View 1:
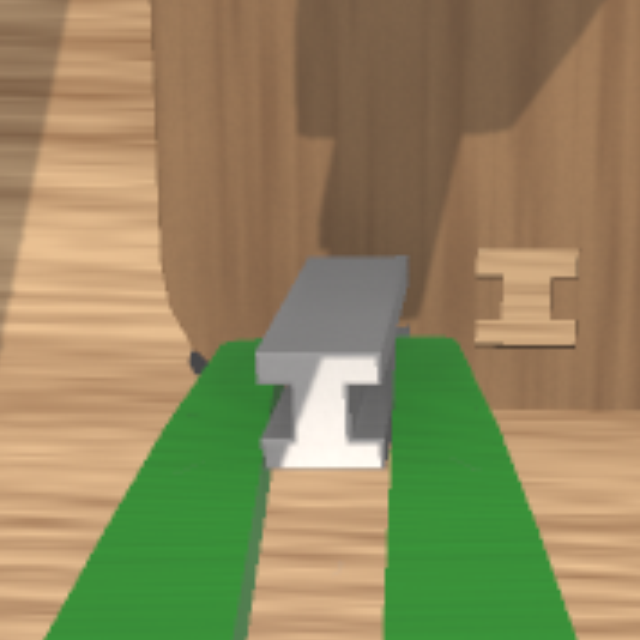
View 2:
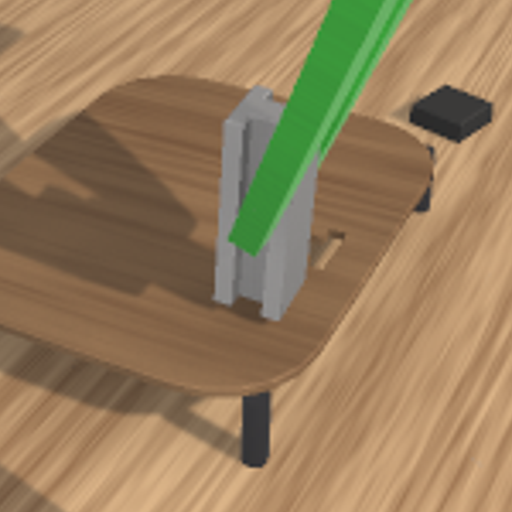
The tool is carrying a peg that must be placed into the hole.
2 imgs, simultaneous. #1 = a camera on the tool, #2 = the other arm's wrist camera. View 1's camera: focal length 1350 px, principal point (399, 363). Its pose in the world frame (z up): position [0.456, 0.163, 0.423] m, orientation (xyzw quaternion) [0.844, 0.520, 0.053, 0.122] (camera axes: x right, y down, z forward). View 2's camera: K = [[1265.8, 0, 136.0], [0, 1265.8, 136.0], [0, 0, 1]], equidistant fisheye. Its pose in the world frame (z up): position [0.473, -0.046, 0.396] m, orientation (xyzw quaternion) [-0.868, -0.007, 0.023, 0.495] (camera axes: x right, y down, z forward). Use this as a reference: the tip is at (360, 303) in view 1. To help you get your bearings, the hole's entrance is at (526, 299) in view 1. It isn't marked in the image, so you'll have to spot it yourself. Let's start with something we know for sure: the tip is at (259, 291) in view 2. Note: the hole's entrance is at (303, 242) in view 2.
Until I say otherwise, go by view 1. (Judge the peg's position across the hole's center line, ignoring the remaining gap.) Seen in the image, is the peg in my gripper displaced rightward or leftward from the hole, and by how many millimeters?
Leftward, 21.4 mm

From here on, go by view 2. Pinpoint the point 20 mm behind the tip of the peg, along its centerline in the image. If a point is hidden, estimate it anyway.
(267, 204)

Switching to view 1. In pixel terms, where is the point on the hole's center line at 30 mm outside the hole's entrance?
(542, 359)

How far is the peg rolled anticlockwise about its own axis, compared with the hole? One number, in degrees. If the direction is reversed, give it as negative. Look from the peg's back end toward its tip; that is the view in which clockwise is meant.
2

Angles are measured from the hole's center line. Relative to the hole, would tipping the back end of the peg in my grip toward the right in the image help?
Yes

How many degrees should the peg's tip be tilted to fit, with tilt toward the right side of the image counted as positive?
-2°

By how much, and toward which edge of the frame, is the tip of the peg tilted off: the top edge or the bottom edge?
4° toward the top edge

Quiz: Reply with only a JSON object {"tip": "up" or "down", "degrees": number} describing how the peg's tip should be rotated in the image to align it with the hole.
{"tip": "down", "degrees": 4}

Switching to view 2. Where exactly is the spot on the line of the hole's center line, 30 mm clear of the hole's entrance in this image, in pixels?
(310, 108)

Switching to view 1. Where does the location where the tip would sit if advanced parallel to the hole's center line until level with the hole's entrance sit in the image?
(361, 299)

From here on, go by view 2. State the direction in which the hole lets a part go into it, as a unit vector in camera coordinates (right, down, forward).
[0.03, 0.86, 0.51]

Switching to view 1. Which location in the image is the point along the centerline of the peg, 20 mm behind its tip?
(342, 353)

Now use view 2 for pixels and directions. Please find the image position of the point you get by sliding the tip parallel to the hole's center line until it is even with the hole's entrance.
(259, 303)

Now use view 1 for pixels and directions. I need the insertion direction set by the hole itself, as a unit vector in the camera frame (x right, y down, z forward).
[0.04, -0.26, 0.96]

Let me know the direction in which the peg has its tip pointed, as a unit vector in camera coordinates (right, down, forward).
[0.08, -0.32, 0.94]
